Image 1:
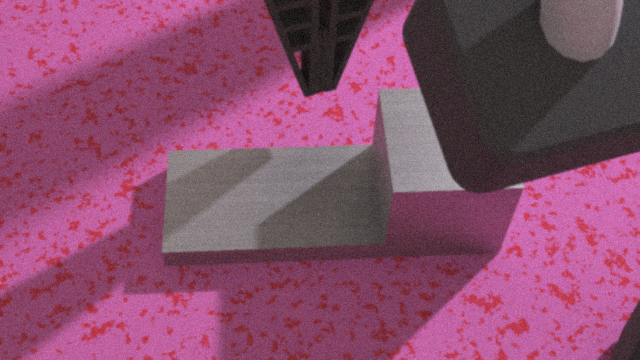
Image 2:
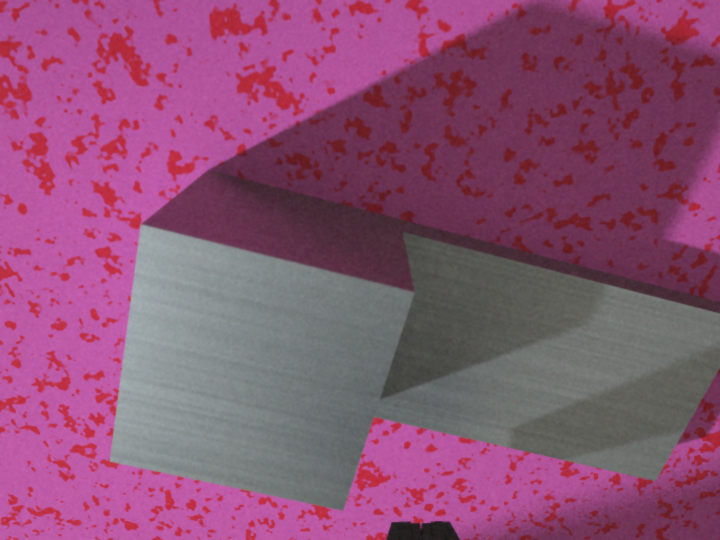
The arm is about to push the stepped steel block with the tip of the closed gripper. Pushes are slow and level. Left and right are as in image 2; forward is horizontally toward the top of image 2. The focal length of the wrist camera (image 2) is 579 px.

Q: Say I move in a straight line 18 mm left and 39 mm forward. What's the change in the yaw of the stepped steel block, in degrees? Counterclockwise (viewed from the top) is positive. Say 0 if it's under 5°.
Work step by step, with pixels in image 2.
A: The push goes from (420, 537) to (330, 380).
In image 2, it goes mostly up.
The center of mass is at (358, 336). Projected to the push's height, it's at (357, 363).
The push's line passes left of the center of mass.
Pushing up, left of the center of mass, turns it clockwise.
Answer: -18

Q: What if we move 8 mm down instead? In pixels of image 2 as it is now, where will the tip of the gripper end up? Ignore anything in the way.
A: (417, 509)

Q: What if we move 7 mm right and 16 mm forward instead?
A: (459, 479)
